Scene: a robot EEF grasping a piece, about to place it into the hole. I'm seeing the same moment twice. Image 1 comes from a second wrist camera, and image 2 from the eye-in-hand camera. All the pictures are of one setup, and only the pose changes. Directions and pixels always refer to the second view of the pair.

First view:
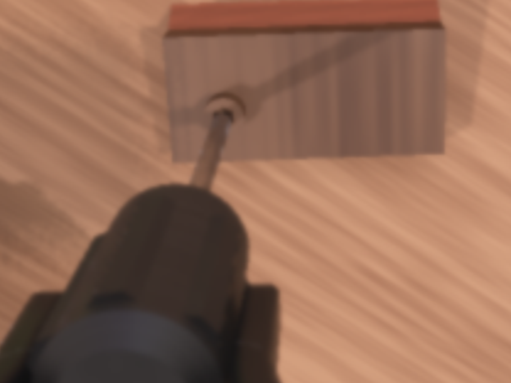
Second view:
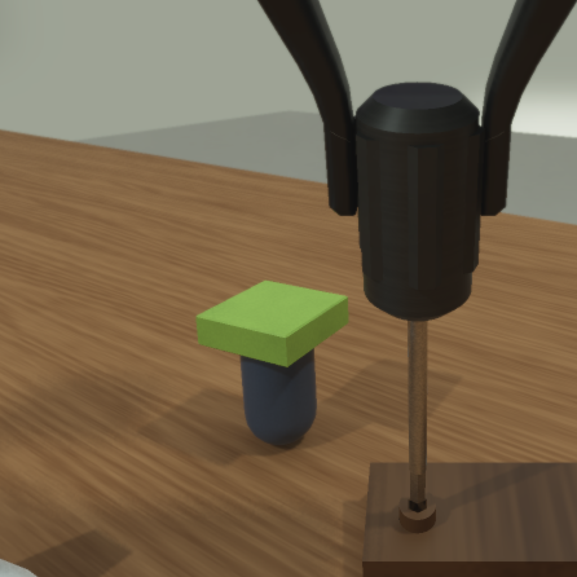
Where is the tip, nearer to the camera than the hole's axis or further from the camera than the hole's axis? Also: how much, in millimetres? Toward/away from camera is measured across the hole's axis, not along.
0 mm
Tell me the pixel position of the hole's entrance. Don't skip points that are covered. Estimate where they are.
(417, 504)
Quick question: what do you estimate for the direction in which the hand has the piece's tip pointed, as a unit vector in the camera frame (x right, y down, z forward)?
[0.00, 0.88, 0.48]

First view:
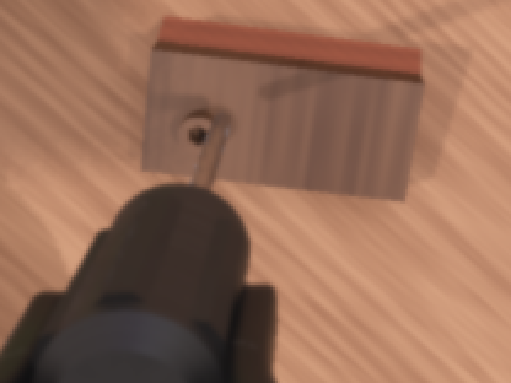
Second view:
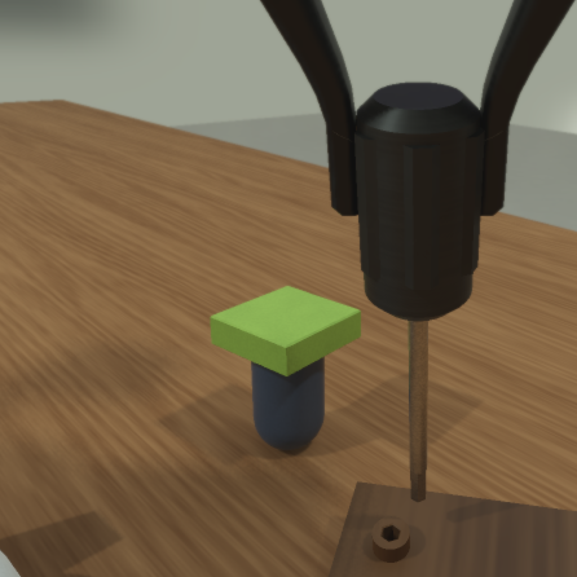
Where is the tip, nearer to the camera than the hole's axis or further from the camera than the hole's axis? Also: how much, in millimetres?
5 mm further
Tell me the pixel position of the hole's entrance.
(390, 532)
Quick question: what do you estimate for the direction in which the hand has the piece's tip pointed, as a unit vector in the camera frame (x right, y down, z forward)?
[0.00, 0.88, 0.48]

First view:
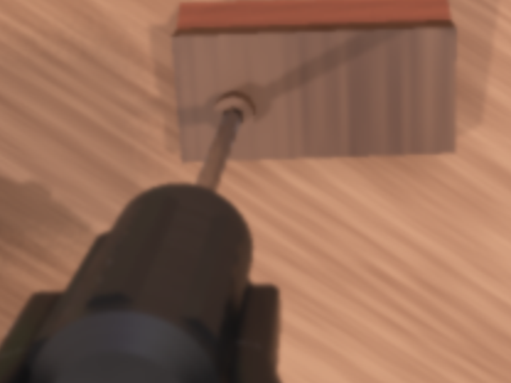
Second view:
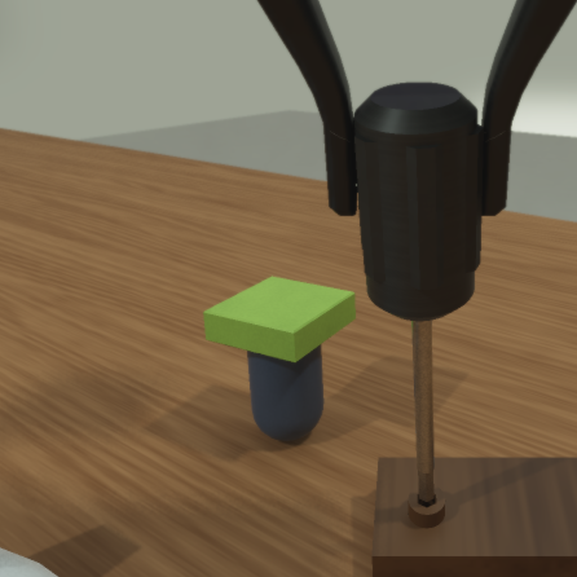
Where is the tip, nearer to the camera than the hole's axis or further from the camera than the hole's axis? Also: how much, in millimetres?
0 mm
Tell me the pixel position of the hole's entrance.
(426, 498)
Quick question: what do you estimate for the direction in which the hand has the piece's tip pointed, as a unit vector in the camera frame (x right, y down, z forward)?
[0.03, 0.88, 0.48]
